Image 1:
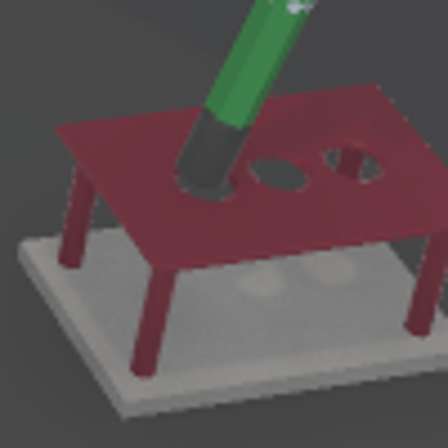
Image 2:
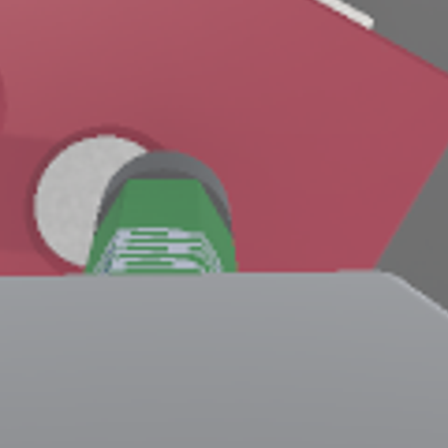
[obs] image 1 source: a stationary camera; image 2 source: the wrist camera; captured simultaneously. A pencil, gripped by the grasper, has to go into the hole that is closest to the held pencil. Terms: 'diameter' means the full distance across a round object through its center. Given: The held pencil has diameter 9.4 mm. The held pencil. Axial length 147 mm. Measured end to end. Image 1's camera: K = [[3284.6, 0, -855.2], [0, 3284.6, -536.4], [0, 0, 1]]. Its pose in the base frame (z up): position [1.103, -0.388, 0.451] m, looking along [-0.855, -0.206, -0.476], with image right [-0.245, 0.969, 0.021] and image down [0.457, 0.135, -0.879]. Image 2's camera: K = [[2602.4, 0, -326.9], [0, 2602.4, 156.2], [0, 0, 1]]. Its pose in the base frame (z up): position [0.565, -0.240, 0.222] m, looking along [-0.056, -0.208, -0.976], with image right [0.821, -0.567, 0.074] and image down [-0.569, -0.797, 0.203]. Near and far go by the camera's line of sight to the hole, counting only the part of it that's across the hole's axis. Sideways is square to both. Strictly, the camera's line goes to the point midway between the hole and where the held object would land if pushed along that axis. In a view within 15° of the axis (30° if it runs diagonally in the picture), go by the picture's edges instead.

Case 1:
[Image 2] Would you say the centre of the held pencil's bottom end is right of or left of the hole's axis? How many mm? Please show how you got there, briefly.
Leading end at (164, 212), hole at (104, 205)
Gap along the axis ≈ 2.9 mm
Pushed straight in, it lands at (154, 203)
Its miss has a component of 49.7 px right
Scale that way ≈ 13.16 px/mm
Offset = 49.7 / 13.16 = 3.8 mm
Answer: 3.8 mm right
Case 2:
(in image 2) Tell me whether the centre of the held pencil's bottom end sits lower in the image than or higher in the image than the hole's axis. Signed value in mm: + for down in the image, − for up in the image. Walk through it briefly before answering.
Leading end at (164, 212), hole at (104, 205)
Gap along the axis ≈ 2.9 mm
Pushed straight in, it lands at (154, 203)
Its miss has a component of 1.0 px up in the image
Scale that way ≈ 13.04 px/mm
Offset = 1.0 / 13.04 = 0.1 mm
Answer: -0.1
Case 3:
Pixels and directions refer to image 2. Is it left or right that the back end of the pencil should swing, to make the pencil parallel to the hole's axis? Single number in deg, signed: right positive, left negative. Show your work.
Leading end at (164, 212)
30 mm back along its center line: (160, 270)
If it were straight, that would be at (288, 319)
The difference has a component of 124.0 px left
At about 15.7 px/mm, that's 124.0 / 15.7 = 7.9 mm
Its back end leans asin(7.9 / 30) = 15° that way, so its leading end points right
Answer: 15
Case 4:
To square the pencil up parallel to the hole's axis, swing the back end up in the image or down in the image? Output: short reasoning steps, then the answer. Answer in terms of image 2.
Leading end at (164, 212)
30 mm back along its center line: (160, 270)
If it were straight, that would be at (288, 319)
The difference has a component of 46.7 px up in the image
At about 15.49 px/mm, that's 46.7 / 15.49 = 3.0 mm
Its back end leans asin(3.0 / 30) = 6° that way, so its leading end points down in the image
Answer: Down
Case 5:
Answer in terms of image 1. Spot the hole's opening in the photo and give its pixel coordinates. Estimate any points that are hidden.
(205, 179)
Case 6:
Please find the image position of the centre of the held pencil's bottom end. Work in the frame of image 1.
(197, 176)
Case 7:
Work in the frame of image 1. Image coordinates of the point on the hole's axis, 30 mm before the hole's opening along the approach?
(233, 55)
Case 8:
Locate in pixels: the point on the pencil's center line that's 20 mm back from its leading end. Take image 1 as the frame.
(240, 91)
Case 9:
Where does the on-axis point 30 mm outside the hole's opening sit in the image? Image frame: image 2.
(216, 310)
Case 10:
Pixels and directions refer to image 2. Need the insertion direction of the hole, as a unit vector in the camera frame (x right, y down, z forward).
[-0.07, -0.20, 0.98]
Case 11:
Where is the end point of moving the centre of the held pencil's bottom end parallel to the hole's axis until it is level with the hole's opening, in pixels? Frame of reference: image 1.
(194, 188)
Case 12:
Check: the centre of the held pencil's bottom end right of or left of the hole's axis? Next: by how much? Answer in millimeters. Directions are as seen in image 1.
1.6 mm left
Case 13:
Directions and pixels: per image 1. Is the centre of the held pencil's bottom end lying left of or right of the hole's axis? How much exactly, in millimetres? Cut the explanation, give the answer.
1.6 mm left
